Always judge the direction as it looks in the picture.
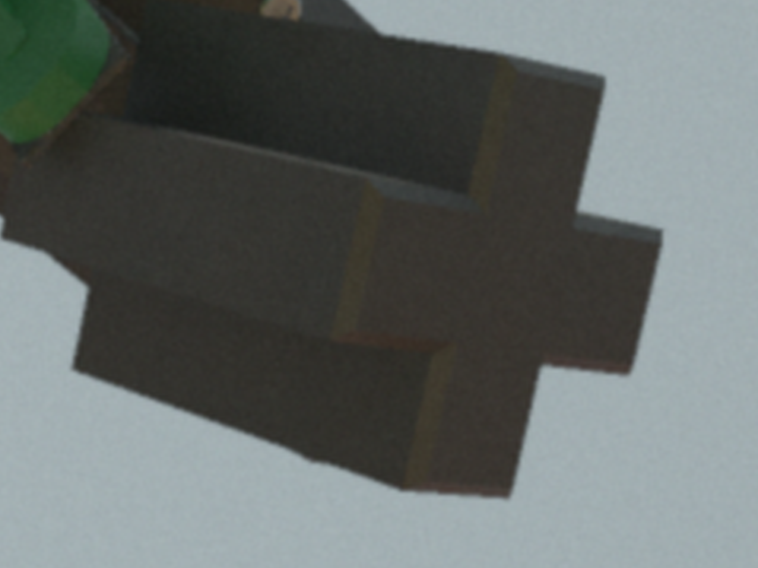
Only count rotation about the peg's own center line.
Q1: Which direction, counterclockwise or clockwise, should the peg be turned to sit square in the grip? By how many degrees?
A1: Clockwise, 27 degrees
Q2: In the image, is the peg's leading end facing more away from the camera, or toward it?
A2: Toward
